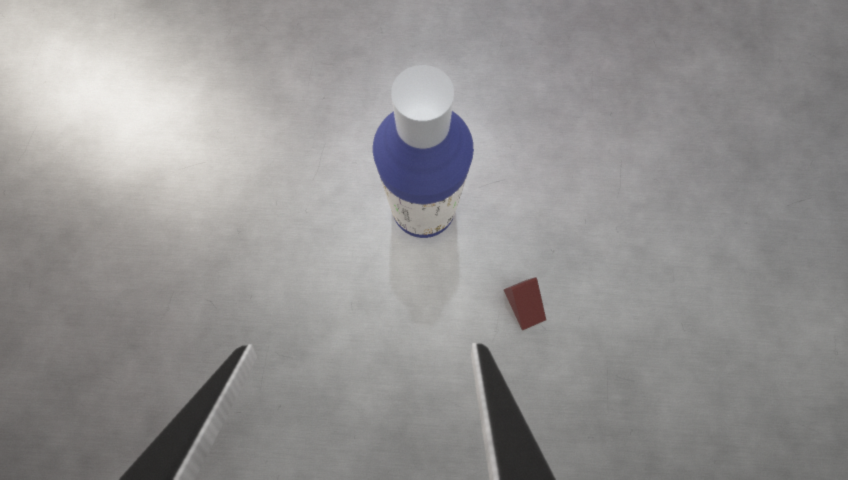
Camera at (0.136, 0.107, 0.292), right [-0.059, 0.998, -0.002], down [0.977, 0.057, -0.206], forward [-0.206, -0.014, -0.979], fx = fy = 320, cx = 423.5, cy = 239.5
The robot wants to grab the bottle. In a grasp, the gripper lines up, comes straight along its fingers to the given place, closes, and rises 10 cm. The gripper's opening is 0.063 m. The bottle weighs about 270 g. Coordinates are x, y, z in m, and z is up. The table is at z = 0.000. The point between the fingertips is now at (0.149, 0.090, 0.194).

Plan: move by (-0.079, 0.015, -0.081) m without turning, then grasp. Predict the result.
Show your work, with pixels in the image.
Open fingertips: (374, 192) and (481, 191)
Their height above the table: 0.114 m
Way in: clear.
The fingers overlap it by 0.004 m from their tips.
They meet a corner or a slope.
That's too steep for friction to hold.
Answer: It slips out as the fingers close.

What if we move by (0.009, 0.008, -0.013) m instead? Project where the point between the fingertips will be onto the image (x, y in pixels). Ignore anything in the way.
(391, 376)

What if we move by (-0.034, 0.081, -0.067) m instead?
(551, 272)

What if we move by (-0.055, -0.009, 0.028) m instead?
(325, 121)
